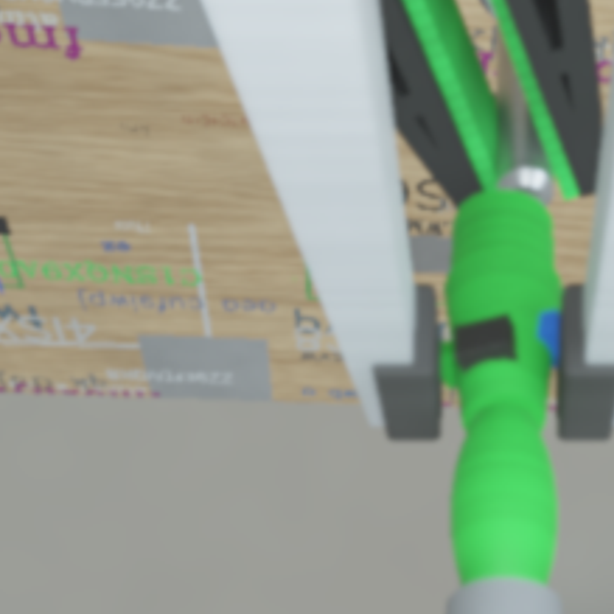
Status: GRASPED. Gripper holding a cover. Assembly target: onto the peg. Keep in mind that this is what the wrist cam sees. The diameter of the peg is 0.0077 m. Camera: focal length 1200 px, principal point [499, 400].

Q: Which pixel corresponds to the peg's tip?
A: [525, 199]
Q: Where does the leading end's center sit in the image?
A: [502, 227]
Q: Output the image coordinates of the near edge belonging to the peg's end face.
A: [525, 185]
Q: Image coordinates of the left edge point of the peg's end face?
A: [507, 199]
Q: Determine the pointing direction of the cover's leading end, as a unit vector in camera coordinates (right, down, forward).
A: [0.00, -0.76, 0.65]
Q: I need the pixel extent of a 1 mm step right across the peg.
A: 7.6
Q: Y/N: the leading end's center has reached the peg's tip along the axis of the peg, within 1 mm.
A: No
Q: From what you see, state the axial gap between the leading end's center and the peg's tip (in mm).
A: 6.0 mm
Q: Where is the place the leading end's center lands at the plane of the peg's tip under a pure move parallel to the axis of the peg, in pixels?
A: [502, 197]
